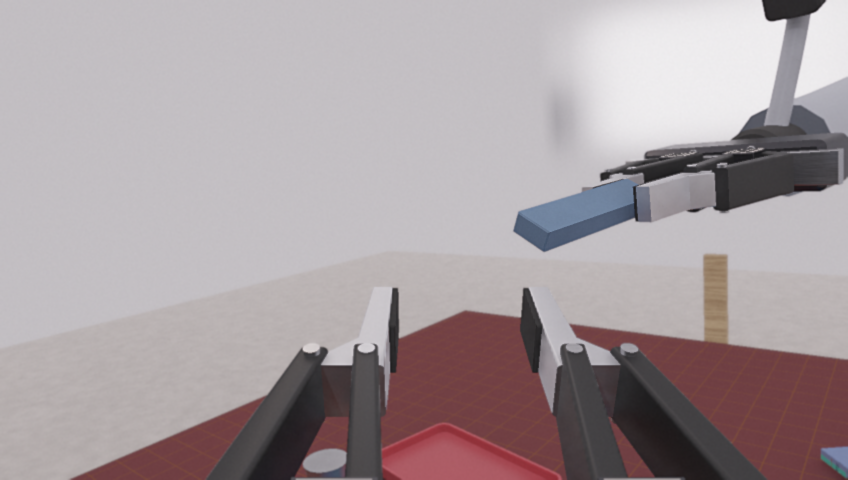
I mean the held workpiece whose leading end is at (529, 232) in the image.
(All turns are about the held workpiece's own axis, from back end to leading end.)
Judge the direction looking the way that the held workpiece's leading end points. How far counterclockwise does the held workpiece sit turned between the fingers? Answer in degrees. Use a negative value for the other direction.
27
